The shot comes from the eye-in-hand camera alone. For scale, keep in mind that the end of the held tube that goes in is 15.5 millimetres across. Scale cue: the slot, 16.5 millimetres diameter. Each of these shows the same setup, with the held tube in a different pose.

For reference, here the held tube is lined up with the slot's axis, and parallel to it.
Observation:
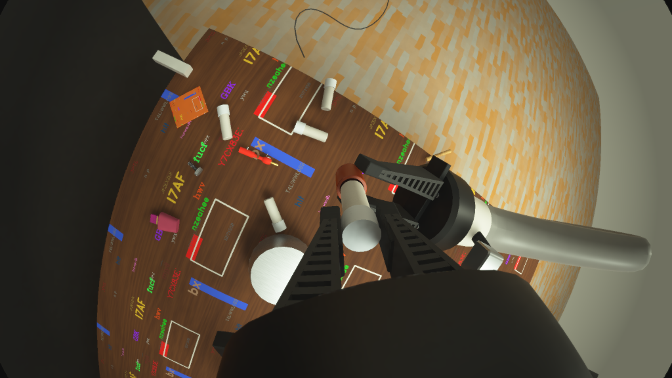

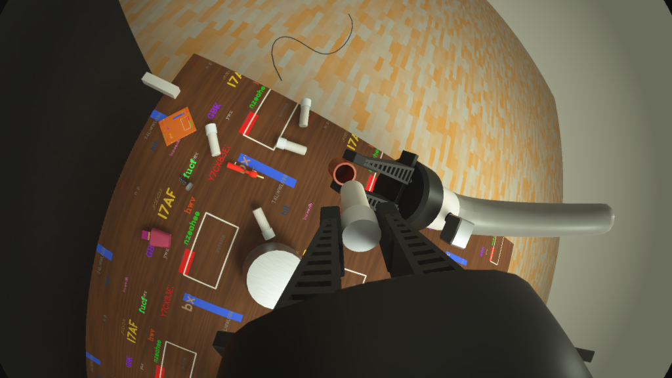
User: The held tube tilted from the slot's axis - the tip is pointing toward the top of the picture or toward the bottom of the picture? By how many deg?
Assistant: 7 degrees up
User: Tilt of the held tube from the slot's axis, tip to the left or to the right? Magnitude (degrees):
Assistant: 9 degrees right
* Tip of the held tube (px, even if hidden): [352, 190]
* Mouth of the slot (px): [344, 174]

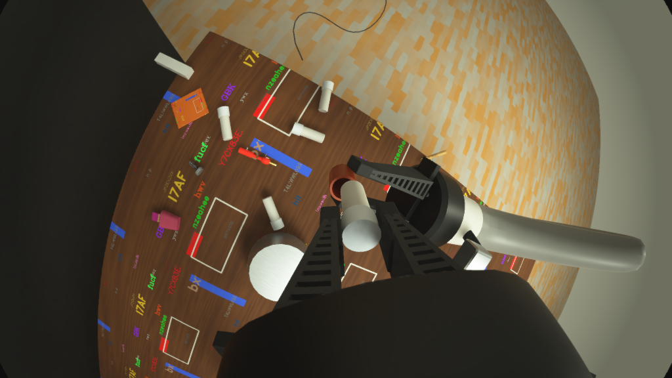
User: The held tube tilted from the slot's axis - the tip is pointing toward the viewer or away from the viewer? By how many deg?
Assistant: 0 degrees
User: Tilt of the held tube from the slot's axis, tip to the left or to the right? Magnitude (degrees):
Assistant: 0 degrees
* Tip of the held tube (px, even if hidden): [352, 190]
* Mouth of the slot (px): [343, 188]

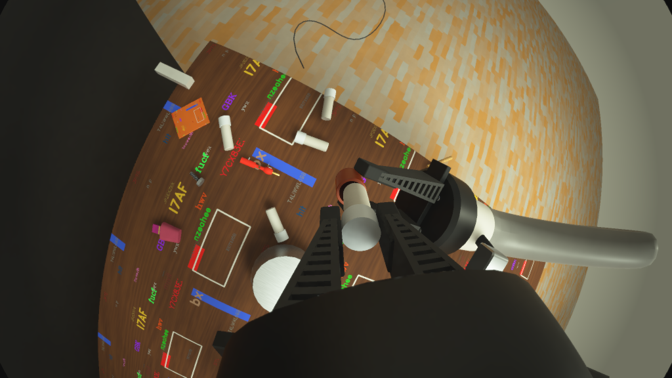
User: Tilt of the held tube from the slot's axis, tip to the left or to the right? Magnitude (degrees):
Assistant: 2 degrees right
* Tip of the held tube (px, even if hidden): [354, 193]
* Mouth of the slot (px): [351, 192]

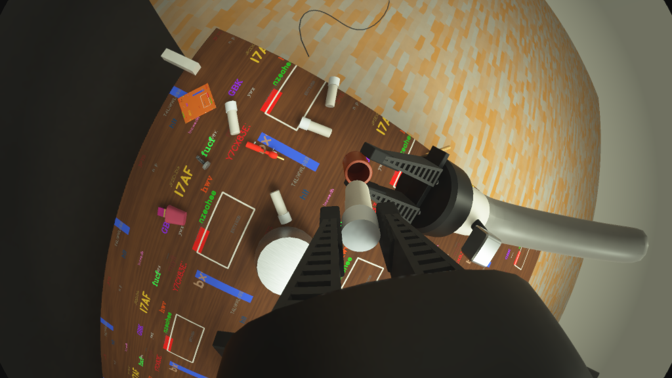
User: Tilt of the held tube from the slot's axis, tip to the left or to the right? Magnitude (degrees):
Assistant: 4 degrees right
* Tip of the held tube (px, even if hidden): [356, 190]
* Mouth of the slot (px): [358, 173]

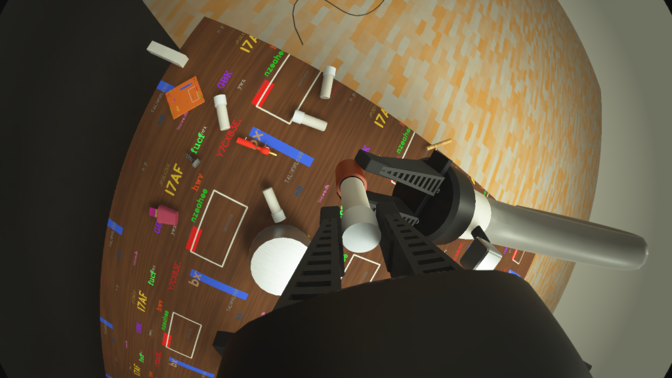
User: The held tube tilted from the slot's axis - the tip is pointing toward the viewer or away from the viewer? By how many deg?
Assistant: 0 degrees
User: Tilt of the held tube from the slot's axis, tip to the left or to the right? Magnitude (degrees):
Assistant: 0 degrees
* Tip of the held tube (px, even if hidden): [351, 187]
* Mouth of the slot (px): [351, 187]

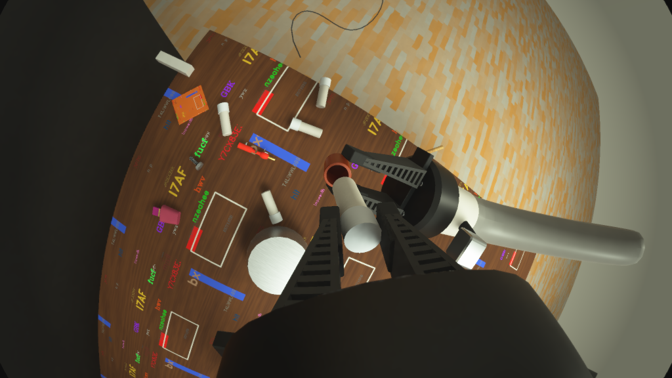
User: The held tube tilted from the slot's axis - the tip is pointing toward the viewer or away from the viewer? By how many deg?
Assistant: 6 degrees toward
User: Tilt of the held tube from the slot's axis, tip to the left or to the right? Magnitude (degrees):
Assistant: 6 degrees left
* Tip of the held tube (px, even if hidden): [343, 186]
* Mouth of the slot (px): [337, 175]

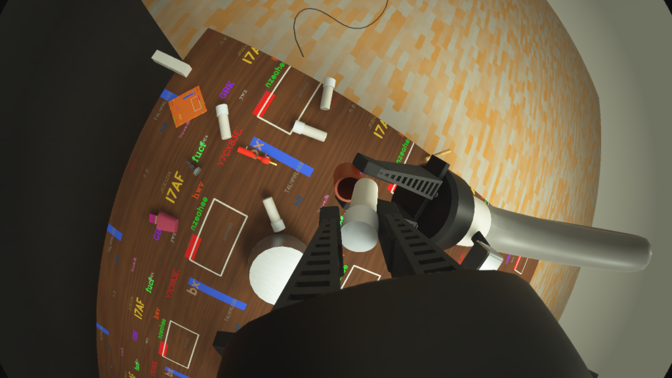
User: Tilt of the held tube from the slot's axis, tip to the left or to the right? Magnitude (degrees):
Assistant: 12 degrees right
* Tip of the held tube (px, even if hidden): [366, 188]
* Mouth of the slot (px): [349, 188]
